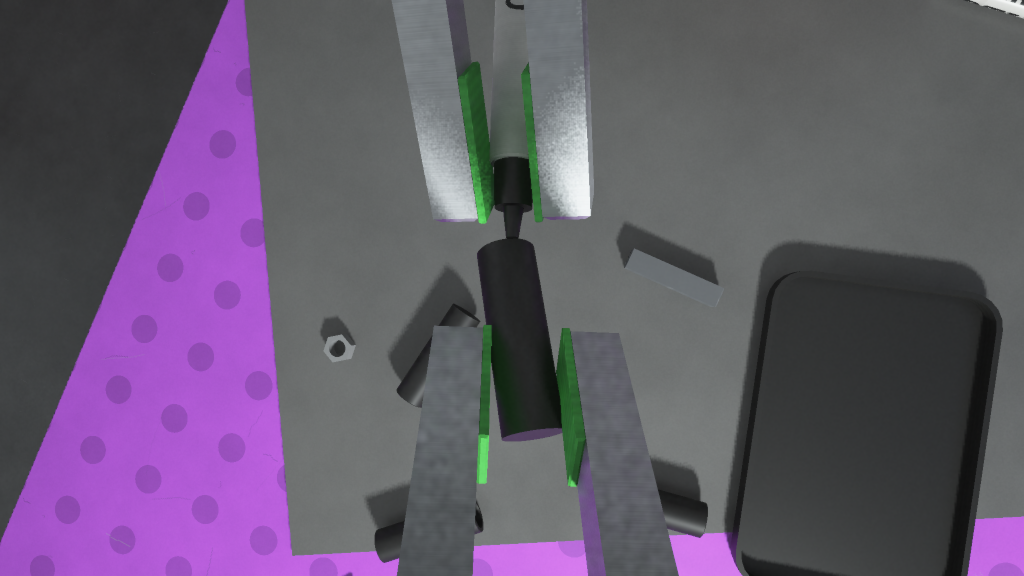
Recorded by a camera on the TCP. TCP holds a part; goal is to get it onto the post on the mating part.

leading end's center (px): [505, 251]
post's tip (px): [512, 237]
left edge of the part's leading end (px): [476, 254]
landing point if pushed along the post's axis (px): [505, 242]
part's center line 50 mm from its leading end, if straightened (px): [499, 435]

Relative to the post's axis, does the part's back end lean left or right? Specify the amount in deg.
right, 10°

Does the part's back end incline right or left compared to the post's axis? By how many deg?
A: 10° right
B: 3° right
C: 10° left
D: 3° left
A

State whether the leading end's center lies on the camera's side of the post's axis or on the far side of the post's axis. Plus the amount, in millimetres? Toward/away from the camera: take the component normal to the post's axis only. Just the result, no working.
far side, 6 mm

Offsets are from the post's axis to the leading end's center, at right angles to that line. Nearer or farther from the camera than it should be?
farther

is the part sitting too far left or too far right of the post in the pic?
too far left

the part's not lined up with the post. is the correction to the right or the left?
to the right

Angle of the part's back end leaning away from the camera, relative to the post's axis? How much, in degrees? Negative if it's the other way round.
-13

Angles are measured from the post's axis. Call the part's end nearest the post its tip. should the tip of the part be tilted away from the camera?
no
